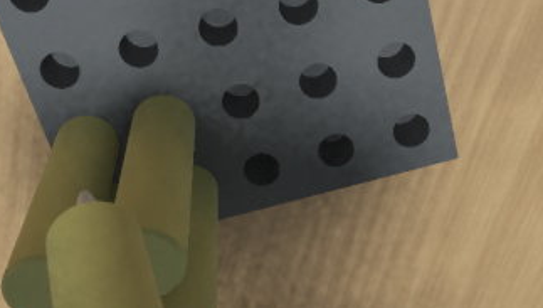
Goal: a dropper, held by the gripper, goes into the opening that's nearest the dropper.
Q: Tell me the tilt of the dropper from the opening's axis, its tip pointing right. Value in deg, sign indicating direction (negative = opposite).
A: -13
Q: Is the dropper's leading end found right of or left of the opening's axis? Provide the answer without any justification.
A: Left
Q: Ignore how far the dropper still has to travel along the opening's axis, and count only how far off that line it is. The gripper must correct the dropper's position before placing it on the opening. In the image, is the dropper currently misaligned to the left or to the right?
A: To the left
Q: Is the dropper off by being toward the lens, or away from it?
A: Away from the lens, 7 mm.
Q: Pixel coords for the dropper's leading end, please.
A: (84,194)
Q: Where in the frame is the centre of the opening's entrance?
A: (138,49)
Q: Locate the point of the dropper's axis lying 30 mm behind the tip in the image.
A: (102,283)
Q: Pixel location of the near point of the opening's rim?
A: (143,31)
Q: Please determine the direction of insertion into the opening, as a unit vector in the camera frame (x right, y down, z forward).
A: [-0.07, -0.44, 0.89]
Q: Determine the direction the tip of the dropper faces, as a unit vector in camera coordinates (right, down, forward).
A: [-0.29, -0.46, 0.84]
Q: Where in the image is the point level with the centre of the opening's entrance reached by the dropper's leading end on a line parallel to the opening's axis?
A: (119,68)
